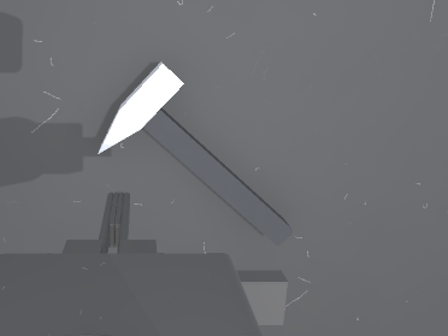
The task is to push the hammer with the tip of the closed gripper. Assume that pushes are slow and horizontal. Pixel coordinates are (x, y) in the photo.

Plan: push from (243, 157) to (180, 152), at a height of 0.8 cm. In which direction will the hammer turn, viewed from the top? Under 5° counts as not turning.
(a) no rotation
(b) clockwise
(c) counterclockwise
b
